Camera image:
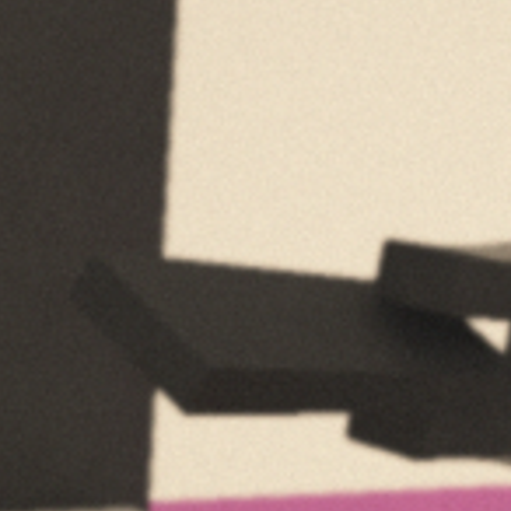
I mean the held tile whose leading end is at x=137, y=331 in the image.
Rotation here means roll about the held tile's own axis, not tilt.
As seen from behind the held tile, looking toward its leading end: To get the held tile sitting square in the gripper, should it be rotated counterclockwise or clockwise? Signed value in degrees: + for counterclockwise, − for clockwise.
-24
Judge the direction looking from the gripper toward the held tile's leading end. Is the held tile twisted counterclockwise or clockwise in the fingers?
Counterclockwise
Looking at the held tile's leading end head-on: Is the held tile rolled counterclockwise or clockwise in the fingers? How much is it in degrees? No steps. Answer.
Clockwise, 24 degrees
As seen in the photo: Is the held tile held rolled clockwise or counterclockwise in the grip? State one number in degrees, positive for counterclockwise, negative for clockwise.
-24
